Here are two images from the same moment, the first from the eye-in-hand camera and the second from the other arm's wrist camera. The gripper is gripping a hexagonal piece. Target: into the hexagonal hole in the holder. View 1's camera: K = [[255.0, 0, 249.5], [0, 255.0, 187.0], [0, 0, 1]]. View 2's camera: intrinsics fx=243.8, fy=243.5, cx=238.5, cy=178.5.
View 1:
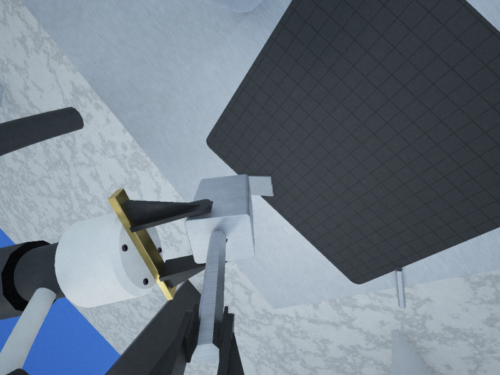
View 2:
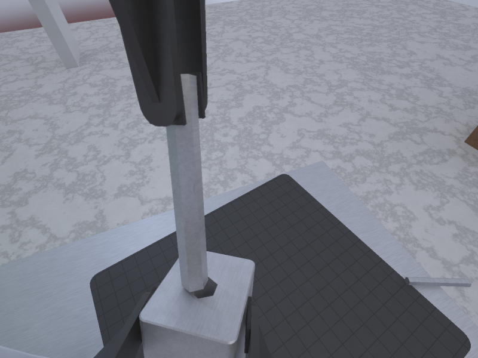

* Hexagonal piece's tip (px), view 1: (217, 237)
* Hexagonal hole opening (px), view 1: (218, 240)
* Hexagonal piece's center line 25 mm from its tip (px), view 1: (215, 258)
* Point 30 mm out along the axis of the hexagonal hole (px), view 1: (214, 269)
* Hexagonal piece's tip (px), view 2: (195, 282)
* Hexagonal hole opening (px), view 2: (203, 287)
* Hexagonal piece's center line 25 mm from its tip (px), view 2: (191, 234)
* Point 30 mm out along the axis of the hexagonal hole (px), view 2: (204, 232)
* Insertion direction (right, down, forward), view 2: [-0.06, 0.93, 0.37]
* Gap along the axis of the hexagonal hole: 1.5 mm
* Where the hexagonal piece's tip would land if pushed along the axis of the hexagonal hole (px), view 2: (195, 285)
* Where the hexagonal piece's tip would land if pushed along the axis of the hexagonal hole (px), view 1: (218, 236)

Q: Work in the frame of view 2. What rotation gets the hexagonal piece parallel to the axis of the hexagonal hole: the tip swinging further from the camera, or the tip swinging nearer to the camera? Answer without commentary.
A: Further

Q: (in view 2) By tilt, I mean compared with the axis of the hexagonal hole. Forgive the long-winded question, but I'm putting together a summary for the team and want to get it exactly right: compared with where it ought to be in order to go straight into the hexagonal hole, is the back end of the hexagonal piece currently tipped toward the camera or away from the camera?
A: Away

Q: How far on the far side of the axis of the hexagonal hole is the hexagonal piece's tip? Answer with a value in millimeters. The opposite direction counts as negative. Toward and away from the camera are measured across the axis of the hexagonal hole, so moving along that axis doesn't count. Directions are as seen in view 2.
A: 1.6

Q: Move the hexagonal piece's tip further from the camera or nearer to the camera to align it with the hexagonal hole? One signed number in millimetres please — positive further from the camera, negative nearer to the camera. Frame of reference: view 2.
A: -1.6

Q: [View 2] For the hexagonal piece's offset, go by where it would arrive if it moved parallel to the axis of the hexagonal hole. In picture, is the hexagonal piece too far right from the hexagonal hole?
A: No

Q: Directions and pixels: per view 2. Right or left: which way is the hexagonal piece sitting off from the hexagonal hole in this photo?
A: left
